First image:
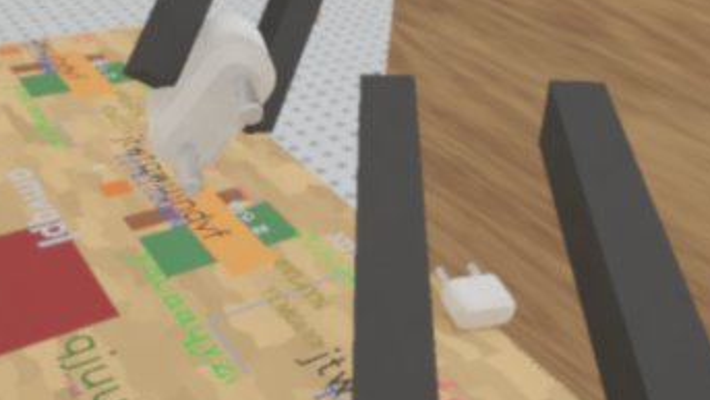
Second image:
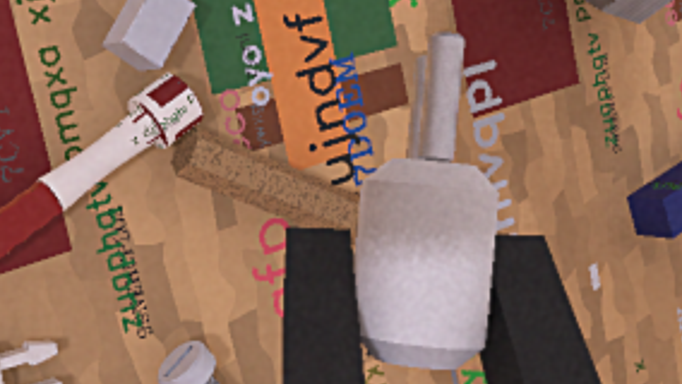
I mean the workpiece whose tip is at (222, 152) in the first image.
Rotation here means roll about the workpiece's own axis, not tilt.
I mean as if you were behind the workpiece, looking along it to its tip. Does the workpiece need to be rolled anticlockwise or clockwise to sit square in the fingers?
clockwise
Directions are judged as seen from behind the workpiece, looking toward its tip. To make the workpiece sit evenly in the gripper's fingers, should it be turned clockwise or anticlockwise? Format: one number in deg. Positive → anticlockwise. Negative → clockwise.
-4
